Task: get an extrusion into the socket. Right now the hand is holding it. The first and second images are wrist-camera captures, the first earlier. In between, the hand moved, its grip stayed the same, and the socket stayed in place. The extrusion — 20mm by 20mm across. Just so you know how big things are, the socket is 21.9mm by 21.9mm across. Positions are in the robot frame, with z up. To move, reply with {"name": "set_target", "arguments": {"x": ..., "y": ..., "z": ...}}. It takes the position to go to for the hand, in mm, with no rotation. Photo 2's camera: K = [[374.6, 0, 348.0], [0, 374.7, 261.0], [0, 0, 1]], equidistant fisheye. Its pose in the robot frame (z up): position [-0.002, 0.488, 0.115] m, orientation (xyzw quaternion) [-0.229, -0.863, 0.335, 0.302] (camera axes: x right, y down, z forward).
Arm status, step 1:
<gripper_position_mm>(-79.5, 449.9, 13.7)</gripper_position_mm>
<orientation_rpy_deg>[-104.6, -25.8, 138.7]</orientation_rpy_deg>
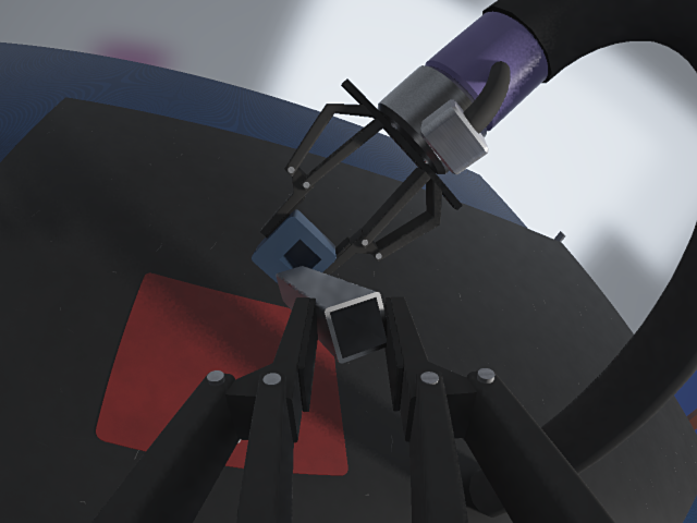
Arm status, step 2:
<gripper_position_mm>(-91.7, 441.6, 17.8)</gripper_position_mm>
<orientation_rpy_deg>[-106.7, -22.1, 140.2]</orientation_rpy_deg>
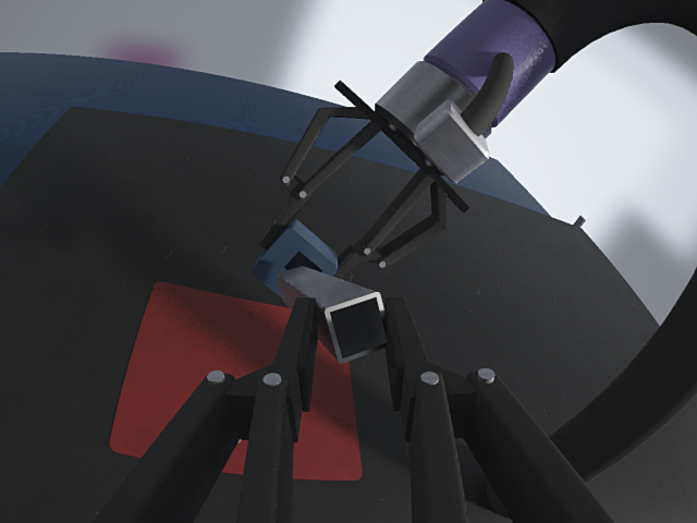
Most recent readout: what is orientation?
[-106.7, -22.1, 140.2]
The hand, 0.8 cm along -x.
{"name": "set_target", "arguments": {"x": -99.7, "y": 441.6, "z": 17.8}}
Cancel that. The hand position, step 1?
(-79.5, 449.9, 13.7)
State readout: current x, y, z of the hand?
(-91.7, 441.6, 17.8)
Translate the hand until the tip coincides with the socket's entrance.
{"name": "set_target", "arguments": {"x": -104.5, "y": 432.5, "z": 17.0}}
